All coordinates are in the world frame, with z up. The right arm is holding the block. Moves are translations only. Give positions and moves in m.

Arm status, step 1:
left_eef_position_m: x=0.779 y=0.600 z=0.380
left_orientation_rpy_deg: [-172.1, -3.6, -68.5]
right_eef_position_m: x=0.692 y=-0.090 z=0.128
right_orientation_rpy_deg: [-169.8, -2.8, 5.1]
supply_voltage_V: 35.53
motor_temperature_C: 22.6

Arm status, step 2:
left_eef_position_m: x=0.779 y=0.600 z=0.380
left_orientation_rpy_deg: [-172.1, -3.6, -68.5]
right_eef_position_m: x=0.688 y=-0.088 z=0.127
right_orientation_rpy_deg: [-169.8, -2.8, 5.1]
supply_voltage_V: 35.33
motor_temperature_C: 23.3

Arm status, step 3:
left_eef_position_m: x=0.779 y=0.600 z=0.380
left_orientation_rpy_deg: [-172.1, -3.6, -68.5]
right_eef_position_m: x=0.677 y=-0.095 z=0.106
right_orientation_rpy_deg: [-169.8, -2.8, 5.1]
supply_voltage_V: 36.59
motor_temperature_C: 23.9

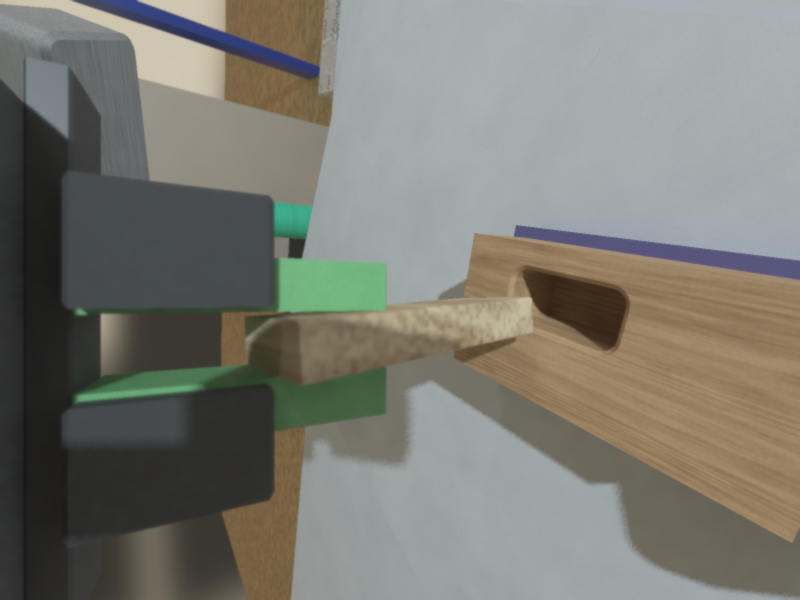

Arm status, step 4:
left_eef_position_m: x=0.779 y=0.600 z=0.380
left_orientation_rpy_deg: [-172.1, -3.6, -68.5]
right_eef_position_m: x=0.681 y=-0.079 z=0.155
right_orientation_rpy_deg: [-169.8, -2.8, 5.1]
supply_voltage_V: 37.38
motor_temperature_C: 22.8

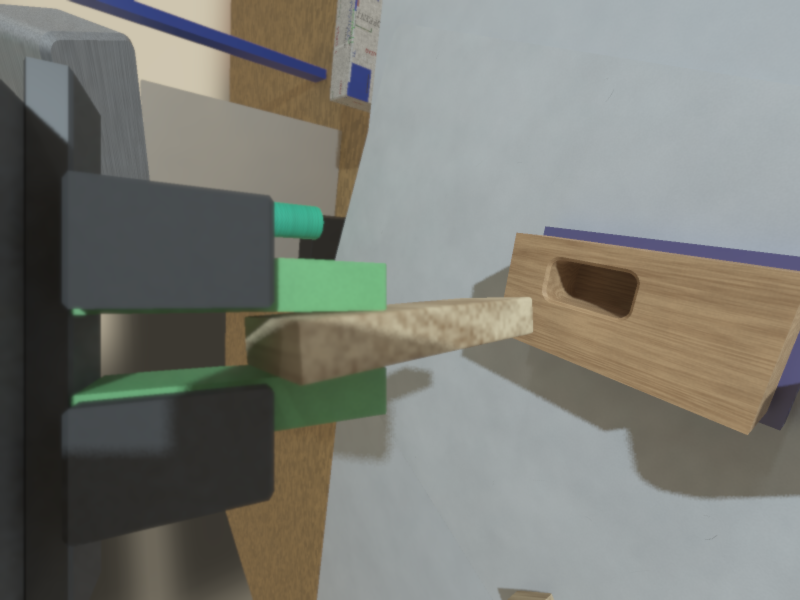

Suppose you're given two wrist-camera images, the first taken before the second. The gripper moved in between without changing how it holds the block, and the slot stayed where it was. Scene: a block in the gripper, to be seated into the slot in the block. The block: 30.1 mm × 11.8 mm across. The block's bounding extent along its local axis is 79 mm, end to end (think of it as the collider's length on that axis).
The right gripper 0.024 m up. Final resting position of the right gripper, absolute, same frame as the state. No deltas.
x=0.681 y=-0.079 z=0.179

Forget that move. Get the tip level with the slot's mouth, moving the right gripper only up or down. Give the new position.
x=0.681 y=-0.079 z=0.097
